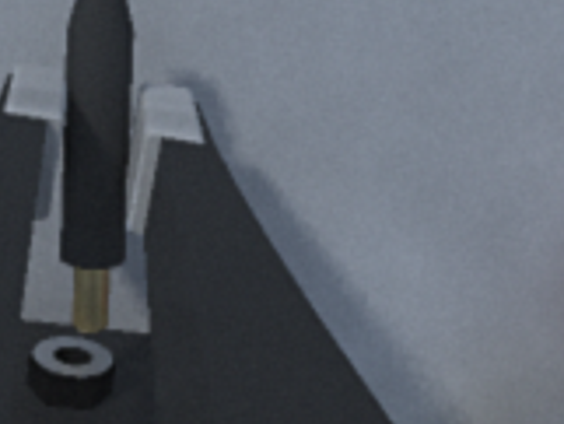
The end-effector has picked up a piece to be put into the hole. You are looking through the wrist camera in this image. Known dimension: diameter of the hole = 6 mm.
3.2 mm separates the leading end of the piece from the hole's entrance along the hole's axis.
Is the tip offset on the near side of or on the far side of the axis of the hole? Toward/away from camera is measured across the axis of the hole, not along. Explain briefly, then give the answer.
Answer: Tip at (89, 328), hole at (72, 356)
Gap along the axis ≈ 3.2 mm
Pushed straight in, it lands at (87, 347)
Its miss has a component of 10.6 px to the far side
Scale that way ≈ 3.17 px/mm
Offset = 10.6 / 3.17 = 3.3 mm
=> Far side
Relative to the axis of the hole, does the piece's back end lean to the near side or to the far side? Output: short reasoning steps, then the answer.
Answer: Tip at (89, 328)
30 mm back along its center line: (96, 134)
If it were straight, that would be at (113, 139)
The difference has a component of 3.4 px to the far side
At about 2.04 px/mm, that's 3.4 / 2.04 = 1.7 mm
Its back end leans asin(1.7 / 30) = 3° that way, so its tip points to the near side
=> Far side
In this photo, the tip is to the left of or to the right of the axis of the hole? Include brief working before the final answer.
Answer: Tip at (89, 328), hole at (72, 356)
Gap along the axis ≈ 3.2 mm
Pushed straight in, it lands at (87, 347)
Its miss has a component of 13.4 px right
Scale that way ≈ 6.66 px/mm
Offset = 13.4 / 6.66 = 2.0 mm
=> Right
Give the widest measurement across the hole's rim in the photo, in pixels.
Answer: 40 px
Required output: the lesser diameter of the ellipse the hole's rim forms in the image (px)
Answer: 19 px
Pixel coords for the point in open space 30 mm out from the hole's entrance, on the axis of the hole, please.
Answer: (96, 165)
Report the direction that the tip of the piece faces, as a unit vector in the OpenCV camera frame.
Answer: [-0.03, 0.98, 0.17]
